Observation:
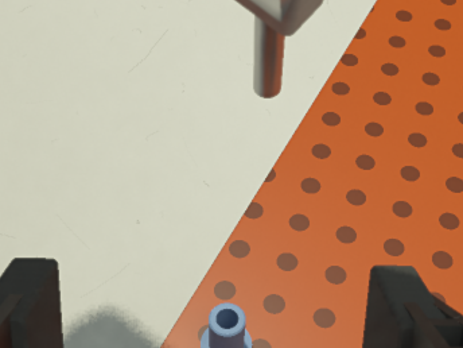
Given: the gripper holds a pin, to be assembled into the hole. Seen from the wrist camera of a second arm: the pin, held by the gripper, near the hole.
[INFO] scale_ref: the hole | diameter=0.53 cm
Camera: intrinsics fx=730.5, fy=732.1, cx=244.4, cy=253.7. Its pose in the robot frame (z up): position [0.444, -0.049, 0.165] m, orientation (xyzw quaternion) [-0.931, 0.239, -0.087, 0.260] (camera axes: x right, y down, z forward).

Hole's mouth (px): [227, 318]
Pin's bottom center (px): [267, 86]
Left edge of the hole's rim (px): [215, 318]
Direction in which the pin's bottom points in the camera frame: [0.00, 0.40, 0.92]
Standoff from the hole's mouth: 72 mm
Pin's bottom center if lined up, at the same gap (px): [235, 95]
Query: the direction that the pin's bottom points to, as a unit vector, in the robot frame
[0.11, 0.11, -0.99]
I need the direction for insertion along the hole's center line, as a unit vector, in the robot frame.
[0.00, 0.00, -1.00]
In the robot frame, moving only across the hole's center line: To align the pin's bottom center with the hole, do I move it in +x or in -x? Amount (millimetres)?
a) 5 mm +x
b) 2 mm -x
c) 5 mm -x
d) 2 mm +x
c
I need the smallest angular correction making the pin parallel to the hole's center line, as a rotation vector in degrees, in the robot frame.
[-6, 6, 0]
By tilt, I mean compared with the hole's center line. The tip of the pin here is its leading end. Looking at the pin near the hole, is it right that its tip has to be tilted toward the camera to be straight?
Yes
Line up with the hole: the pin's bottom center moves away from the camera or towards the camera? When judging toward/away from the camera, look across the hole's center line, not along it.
Towards
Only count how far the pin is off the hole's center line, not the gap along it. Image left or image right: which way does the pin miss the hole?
Image right
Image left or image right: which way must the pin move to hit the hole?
Image left
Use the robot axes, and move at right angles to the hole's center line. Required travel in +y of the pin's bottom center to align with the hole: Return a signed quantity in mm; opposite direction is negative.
+1
